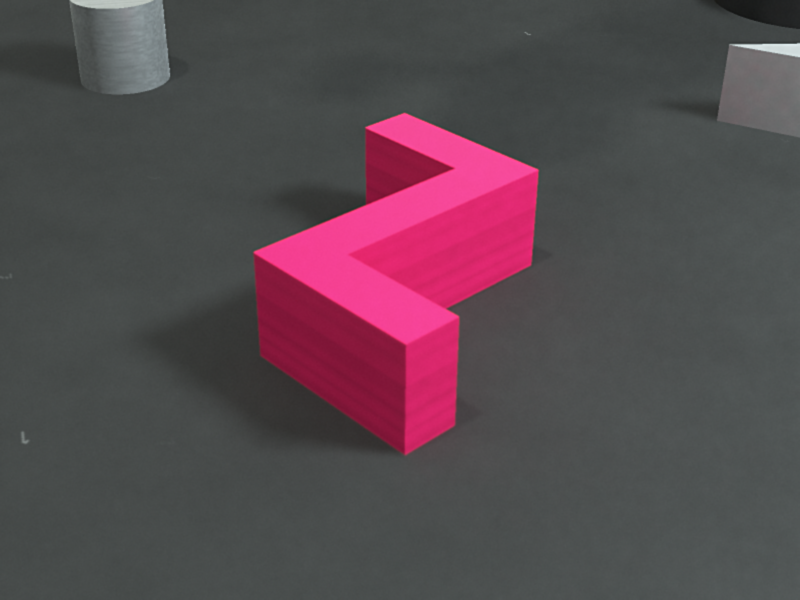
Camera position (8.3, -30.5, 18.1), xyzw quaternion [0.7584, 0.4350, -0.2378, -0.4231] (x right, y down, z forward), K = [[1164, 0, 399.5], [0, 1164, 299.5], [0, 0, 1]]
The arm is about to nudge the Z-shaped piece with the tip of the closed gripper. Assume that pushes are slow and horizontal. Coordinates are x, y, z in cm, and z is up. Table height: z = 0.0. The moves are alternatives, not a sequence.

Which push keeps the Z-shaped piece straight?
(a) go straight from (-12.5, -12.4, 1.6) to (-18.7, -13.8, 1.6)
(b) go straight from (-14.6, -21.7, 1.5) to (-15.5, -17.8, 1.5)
(b)

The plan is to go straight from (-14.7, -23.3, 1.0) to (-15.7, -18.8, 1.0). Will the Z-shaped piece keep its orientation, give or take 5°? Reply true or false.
true

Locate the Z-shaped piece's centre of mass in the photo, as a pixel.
(404, 259)

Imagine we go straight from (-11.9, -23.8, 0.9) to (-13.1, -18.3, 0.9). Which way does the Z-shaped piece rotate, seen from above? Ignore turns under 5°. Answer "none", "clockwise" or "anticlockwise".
anticlockwise

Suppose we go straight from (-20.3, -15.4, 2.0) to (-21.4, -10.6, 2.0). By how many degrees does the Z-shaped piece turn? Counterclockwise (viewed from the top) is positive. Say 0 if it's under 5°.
-26
